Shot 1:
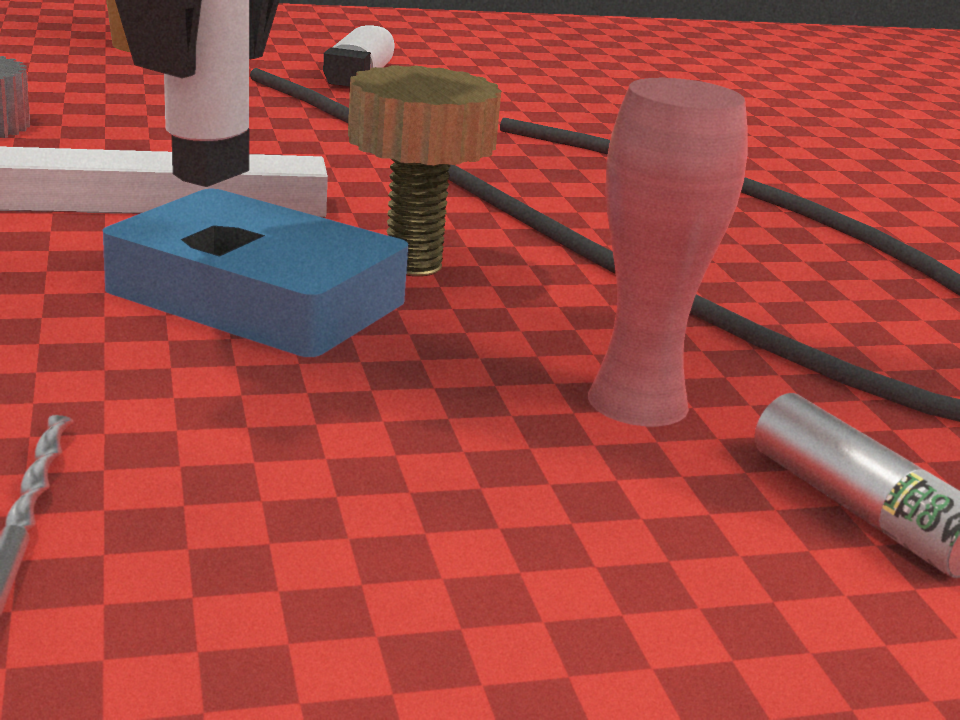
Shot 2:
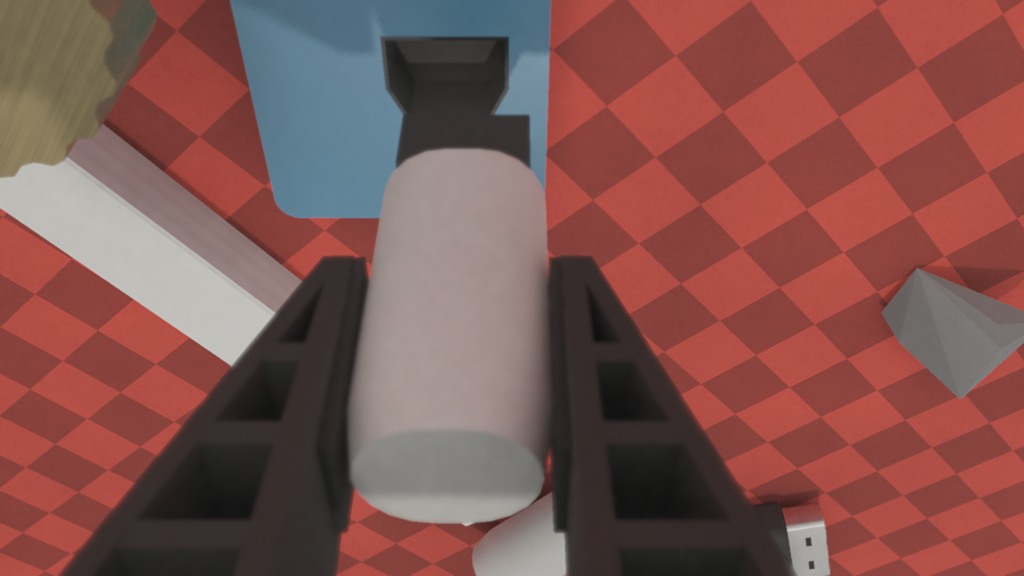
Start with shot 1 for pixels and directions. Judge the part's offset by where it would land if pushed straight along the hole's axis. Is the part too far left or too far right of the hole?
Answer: left
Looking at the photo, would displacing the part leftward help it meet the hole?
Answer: No
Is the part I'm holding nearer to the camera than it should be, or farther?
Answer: It's nearer than it should be.
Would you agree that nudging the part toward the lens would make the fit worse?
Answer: Yes
